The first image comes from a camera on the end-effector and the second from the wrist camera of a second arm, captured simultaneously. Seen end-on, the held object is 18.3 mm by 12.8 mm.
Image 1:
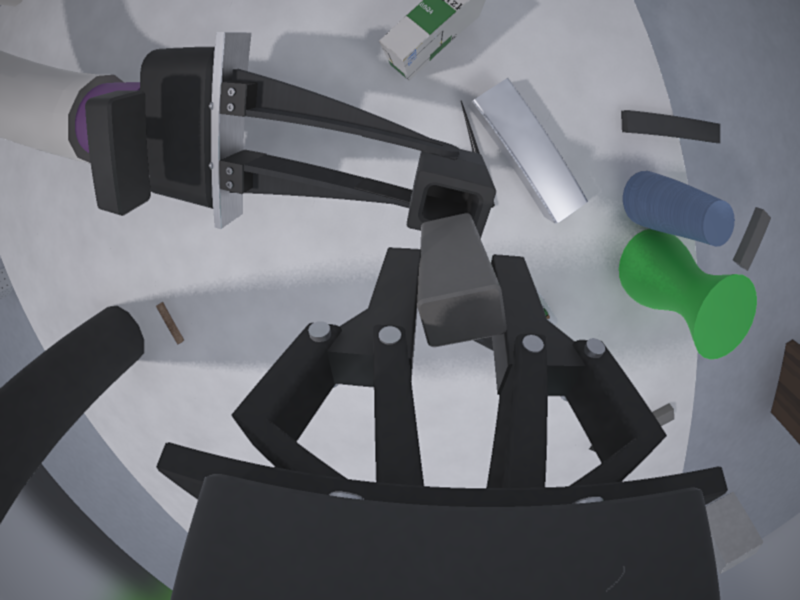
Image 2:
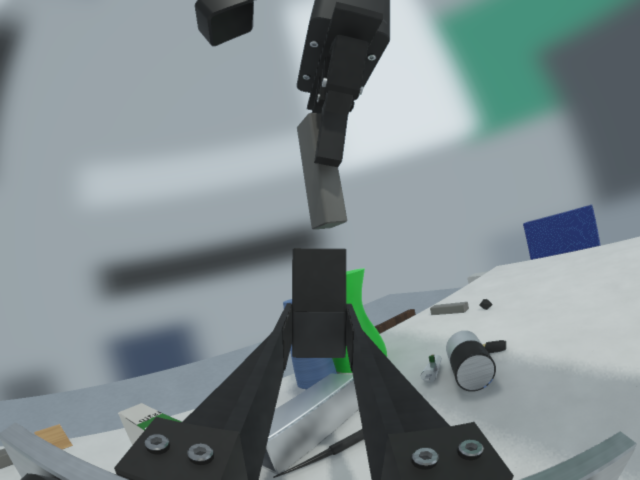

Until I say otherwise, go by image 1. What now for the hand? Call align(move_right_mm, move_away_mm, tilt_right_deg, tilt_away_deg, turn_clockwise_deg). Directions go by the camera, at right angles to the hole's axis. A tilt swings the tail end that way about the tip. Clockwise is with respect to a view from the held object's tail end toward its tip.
align(1.2, -4.6, -2, 9, 27)
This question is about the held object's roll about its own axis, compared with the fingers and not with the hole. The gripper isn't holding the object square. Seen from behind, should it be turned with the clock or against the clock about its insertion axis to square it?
It should be turned with the clock.
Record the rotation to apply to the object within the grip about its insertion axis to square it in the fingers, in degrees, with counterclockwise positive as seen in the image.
-17°
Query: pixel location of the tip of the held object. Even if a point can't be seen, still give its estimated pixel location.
x=449, y=233
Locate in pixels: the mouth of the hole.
x=450, y=208
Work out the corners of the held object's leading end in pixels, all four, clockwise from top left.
x=422, y=224, x=468, y=214, x=474, y=243, x=429, y=253
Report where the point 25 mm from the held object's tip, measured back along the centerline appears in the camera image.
x=453, y=259
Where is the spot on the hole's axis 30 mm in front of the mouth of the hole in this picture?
x=453, y=245
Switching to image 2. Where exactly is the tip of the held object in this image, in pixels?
x=329, y=226
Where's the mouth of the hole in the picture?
x=319, y=250
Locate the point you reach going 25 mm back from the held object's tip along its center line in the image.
x=321, y=179
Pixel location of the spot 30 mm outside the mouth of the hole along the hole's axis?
x=320, y=192
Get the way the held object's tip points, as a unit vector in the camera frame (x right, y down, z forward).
[0.16, 0.98, -0.12]
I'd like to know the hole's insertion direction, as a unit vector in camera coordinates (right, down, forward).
[-0.01, 0.99, -0.13]
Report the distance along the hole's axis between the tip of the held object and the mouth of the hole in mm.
12.6 mm
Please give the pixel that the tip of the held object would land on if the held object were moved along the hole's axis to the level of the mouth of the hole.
x=329, y=250
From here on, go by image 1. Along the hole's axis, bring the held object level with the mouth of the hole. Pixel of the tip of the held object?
x=448, y=219
